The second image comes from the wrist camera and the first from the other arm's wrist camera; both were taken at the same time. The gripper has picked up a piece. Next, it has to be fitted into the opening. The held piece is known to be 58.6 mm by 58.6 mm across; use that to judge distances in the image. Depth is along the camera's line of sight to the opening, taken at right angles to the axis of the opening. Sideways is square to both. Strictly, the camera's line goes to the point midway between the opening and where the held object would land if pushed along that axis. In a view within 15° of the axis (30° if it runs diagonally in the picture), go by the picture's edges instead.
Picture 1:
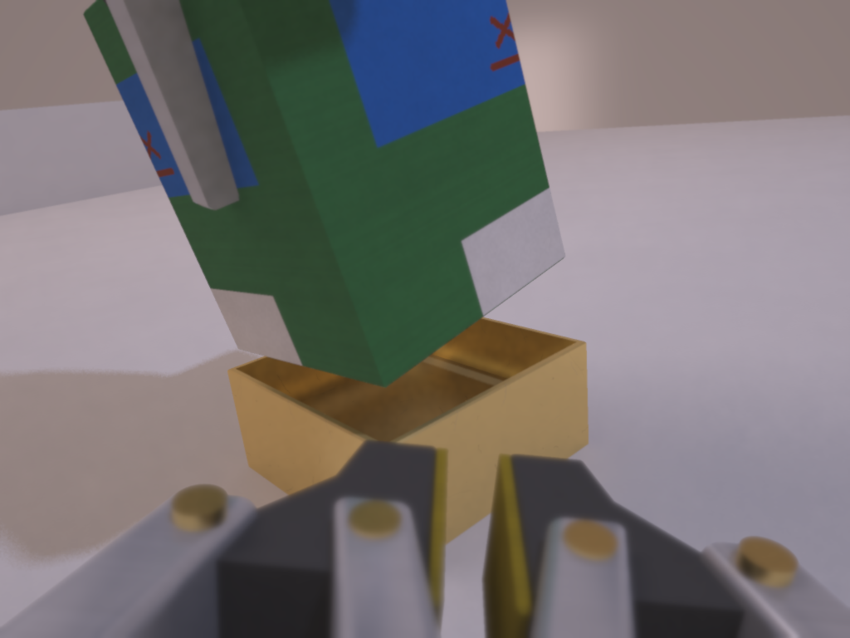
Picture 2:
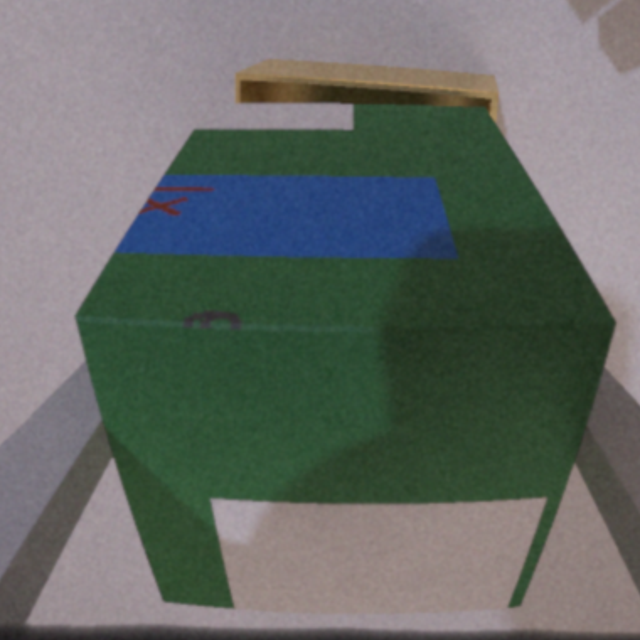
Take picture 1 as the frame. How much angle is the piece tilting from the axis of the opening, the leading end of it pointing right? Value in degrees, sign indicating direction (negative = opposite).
11

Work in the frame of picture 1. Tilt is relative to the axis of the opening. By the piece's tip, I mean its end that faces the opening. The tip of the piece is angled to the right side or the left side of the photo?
It is angled to the right side.

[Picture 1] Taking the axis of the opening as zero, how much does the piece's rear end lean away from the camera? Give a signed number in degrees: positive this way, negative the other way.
-2

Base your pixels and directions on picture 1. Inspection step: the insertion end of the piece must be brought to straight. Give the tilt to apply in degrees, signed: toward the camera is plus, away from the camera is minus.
2°

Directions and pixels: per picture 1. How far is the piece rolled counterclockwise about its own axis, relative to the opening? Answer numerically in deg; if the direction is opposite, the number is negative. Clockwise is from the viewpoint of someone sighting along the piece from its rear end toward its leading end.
1

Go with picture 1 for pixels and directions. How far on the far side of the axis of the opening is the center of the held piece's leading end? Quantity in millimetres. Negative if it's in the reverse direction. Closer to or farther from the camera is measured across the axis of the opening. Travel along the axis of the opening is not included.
-0.1

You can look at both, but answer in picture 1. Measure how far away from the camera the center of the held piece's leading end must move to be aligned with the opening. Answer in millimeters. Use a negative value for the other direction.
0.1
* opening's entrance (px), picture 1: [403, 355]
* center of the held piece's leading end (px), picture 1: [397, 305]
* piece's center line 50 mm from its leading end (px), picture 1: [324, 95]
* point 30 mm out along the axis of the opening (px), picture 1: [388, 236]
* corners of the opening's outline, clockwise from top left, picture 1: [235, 368], [413, 302], [577, 341], [385, 444]
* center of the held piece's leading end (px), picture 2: [346, 227]
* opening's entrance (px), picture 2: [356, 208]
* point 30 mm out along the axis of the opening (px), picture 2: [331, 257]
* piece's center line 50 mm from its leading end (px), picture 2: [345, 366]
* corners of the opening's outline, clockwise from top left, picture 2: [240, 79], [491, 98], [464, 328], [242, 300]
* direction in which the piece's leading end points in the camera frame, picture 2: [0.01, -0.42, 0.91]
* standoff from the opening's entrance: 13.1 mm
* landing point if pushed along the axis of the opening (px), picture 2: [356, 207]
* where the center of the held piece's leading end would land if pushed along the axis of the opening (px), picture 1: [403, 355]

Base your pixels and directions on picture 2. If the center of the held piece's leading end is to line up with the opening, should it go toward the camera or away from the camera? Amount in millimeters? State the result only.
away, 0.2 mm
